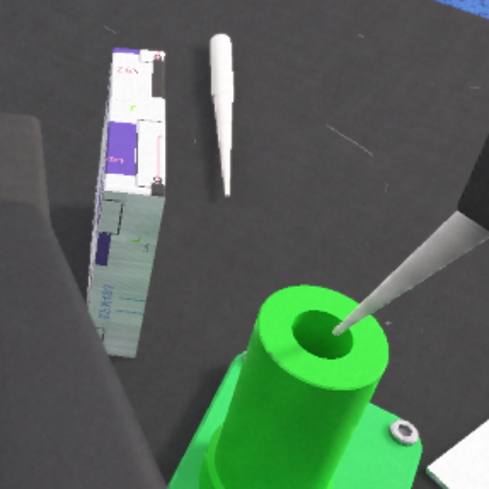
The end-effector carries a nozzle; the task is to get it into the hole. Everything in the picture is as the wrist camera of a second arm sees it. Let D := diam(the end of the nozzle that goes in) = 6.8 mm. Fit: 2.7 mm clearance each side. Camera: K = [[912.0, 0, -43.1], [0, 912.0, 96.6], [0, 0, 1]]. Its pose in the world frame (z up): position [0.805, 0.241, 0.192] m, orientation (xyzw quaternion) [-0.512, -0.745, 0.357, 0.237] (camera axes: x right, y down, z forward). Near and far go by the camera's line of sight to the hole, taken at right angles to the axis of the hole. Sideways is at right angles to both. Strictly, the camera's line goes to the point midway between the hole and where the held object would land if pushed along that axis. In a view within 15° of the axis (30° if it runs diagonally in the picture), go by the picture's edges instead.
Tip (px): (335, 332)
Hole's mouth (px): (322, 334)
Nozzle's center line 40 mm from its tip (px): (448, 243)
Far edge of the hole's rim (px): (330, 313)
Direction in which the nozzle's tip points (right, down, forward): [-0.15, 0.59, 0.80]
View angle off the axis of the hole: 41°
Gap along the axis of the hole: 1.5 mm
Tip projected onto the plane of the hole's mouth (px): (333, 337)
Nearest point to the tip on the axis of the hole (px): (324, 329)

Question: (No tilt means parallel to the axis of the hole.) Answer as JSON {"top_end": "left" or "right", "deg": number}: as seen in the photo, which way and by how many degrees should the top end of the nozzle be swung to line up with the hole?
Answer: {"top_end": "left", "deg": 16}

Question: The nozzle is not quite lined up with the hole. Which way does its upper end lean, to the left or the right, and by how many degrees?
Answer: To the right, 16°

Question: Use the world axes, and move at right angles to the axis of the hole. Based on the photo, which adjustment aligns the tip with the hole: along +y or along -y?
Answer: -y

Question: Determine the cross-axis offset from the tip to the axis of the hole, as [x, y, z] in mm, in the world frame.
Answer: [0.0, -2.3, 0.0]

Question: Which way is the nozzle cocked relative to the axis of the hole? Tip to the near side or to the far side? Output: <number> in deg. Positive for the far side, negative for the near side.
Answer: 7

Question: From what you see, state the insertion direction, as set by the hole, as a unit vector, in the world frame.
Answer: [0.00, 0.00, -1.00]

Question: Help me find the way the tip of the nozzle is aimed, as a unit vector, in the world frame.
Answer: [-0.17, -0.24, -0.96]

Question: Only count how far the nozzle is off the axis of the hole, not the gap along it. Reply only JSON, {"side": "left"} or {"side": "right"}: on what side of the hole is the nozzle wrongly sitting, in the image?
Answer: {"side": "right"}
